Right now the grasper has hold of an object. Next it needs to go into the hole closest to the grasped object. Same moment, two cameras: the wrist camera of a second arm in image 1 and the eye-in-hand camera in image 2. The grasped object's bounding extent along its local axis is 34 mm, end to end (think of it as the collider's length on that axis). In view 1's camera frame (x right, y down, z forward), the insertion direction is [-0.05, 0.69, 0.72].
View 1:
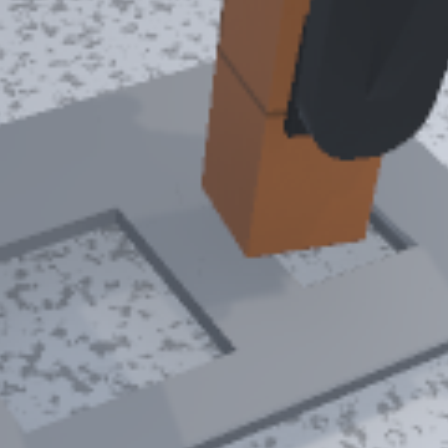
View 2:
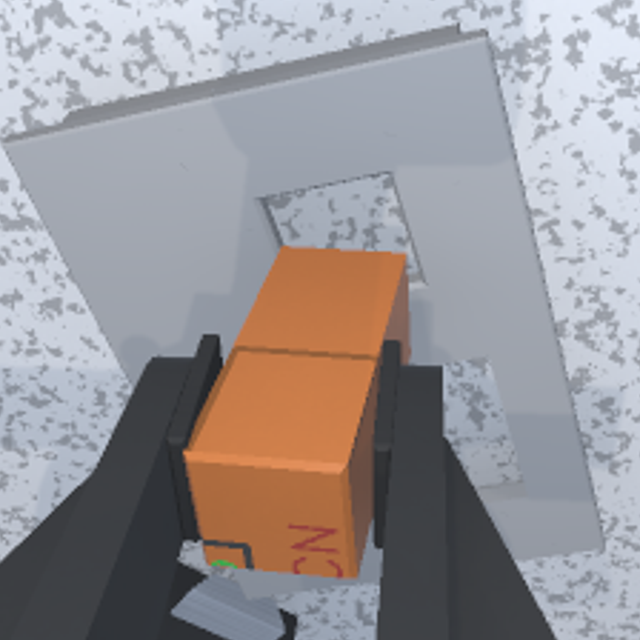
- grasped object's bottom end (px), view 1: (280,216)
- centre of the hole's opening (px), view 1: (319,223)
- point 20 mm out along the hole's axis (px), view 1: (351,87)
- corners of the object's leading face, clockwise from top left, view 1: (206,192), (310,177), (357,241), (248,258)
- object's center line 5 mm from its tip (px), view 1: (286,181)
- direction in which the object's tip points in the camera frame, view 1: [-0.04, 0.76, 0.65]
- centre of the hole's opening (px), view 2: (342,244)
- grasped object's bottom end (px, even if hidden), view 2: (348,298)
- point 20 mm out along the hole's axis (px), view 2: (321,355)
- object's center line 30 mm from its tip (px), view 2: (282,490)
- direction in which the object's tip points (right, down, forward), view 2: [0.13, -0.51, 0.85]
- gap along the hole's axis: 3 mm
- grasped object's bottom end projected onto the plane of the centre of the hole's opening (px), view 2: (351,284)
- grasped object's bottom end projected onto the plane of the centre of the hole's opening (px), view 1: (276,234)

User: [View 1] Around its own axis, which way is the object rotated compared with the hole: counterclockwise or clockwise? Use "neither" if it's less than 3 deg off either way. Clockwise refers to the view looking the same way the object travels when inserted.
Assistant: clockwise

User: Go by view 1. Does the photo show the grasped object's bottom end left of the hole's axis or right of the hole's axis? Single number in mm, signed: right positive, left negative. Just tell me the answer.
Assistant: -5

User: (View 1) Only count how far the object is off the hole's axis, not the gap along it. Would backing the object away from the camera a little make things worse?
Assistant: No

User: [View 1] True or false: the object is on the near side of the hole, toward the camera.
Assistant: True

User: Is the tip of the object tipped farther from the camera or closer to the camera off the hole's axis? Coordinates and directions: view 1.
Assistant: closer
